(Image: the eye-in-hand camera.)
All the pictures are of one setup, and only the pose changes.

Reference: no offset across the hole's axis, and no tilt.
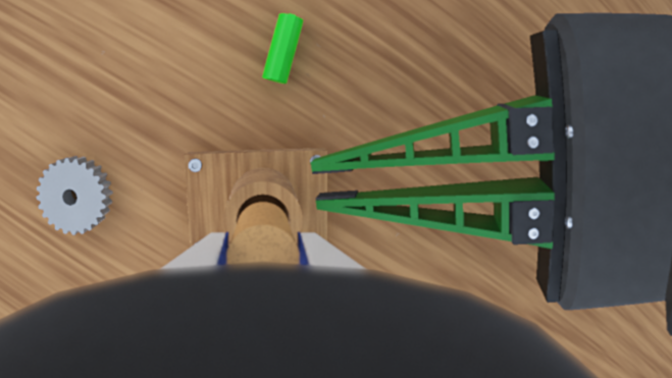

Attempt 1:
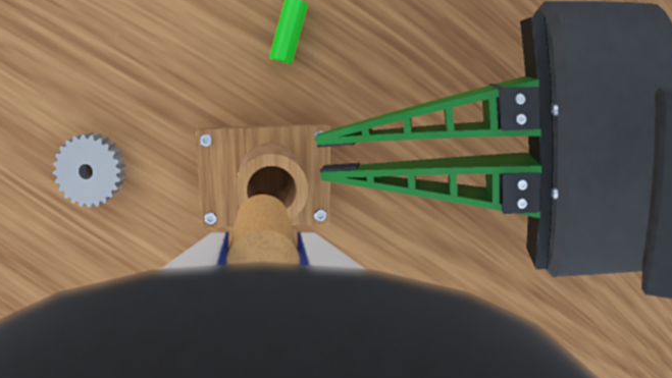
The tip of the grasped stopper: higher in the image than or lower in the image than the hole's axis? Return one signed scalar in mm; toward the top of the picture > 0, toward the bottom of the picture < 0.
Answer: -5.1
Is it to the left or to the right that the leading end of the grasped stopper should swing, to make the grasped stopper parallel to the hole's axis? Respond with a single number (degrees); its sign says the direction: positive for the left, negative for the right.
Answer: 0
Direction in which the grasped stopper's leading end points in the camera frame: [0.00, -0.33, 0.94]

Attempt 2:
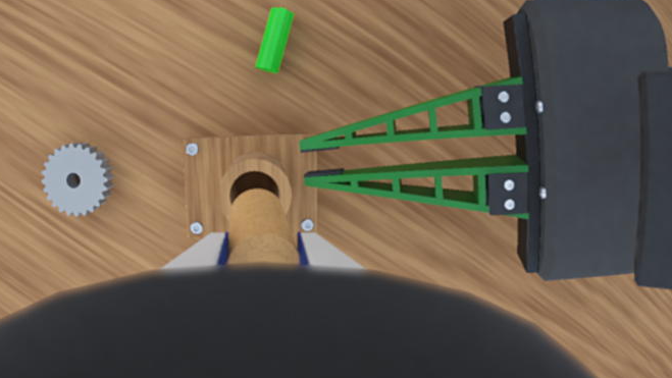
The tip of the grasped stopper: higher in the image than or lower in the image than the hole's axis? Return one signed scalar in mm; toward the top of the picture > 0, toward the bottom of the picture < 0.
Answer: -2.1
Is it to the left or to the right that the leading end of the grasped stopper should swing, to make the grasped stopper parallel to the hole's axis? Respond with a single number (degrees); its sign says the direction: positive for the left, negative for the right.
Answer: -4
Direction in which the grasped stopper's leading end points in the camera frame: [-0.07, -0.41, 0.91]

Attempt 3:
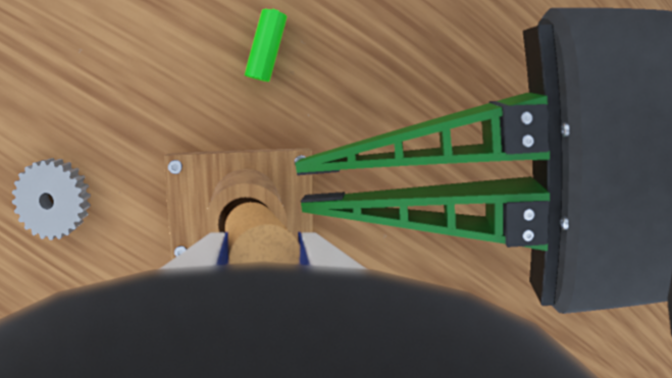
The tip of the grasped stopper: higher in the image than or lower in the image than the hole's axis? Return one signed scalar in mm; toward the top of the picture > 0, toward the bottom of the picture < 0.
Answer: -0.7
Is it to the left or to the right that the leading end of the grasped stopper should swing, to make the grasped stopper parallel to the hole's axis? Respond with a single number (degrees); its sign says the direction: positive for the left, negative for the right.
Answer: -6
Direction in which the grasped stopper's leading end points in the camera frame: [-0.14, -0.22, 0.97]

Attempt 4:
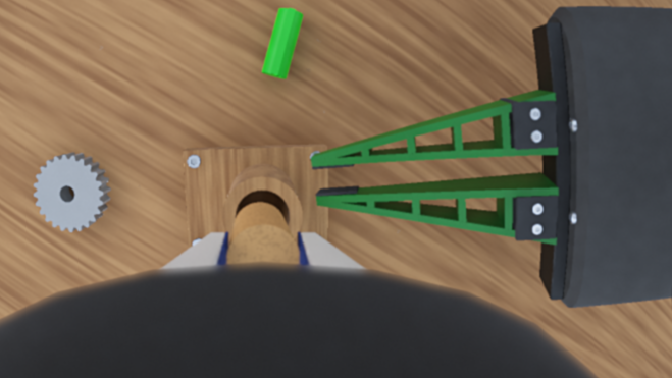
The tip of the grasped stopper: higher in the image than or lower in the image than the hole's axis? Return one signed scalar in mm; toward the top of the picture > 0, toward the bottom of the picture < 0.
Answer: -2.4
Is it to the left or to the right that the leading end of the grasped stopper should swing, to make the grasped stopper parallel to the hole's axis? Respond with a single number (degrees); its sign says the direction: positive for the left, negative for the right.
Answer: -2
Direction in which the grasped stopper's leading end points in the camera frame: [-0.04, -0.22, 0.98]

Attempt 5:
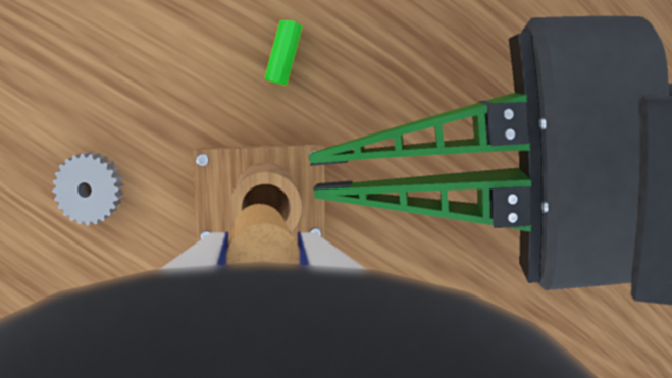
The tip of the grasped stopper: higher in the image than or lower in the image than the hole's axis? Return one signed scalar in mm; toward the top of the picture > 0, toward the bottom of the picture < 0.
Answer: -2.3
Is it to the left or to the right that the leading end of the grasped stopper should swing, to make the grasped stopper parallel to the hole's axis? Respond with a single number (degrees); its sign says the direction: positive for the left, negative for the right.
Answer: -2
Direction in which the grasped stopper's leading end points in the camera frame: [-0.04, -0.19, 0.98]

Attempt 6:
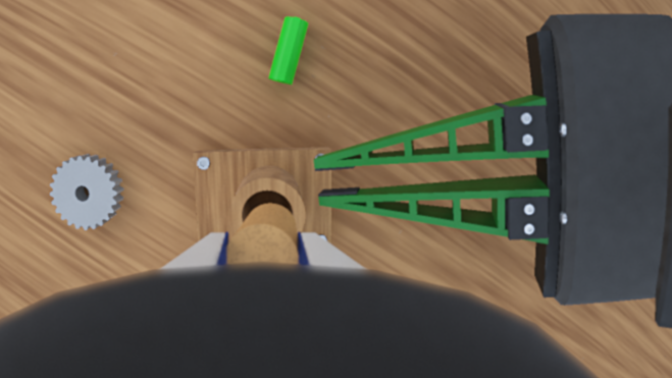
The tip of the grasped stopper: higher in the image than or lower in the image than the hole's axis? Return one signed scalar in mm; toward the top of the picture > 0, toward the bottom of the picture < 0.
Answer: -0.9
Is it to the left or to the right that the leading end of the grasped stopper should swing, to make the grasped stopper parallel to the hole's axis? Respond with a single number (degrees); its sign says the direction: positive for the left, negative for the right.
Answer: +3
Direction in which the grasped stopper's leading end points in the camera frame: [0.09, -0.20, 0.98]

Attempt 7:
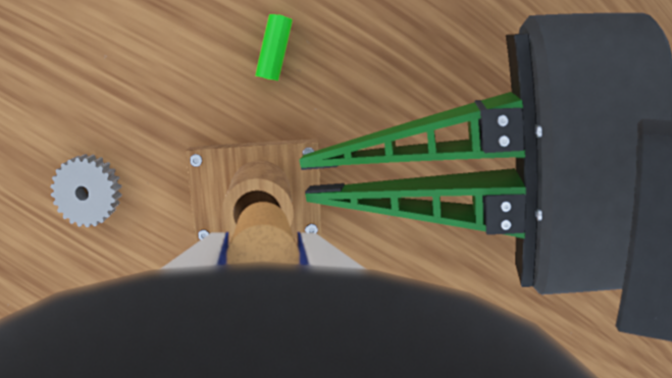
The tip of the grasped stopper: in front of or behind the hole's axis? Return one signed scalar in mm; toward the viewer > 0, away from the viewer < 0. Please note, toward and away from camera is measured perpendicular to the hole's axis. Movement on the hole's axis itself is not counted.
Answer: +4.0
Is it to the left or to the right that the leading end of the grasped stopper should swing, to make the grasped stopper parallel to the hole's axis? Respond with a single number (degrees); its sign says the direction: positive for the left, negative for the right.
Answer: -1
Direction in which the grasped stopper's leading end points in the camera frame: [0.00, -0.22, 0.98]
